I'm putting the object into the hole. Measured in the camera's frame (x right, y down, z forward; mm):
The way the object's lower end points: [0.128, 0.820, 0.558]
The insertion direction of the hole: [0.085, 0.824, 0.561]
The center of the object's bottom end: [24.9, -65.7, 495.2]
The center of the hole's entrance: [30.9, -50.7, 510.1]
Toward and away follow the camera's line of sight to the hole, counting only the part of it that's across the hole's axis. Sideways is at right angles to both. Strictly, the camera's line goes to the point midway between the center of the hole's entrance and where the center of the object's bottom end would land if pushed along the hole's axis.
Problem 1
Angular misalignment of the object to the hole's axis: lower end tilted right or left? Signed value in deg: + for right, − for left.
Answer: 2

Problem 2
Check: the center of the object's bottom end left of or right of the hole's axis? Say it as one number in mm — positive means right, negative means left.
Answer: -4

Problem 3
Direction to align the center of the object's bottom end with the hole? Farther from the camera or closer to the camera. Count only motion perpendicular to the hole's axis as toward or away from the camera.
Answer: Farther
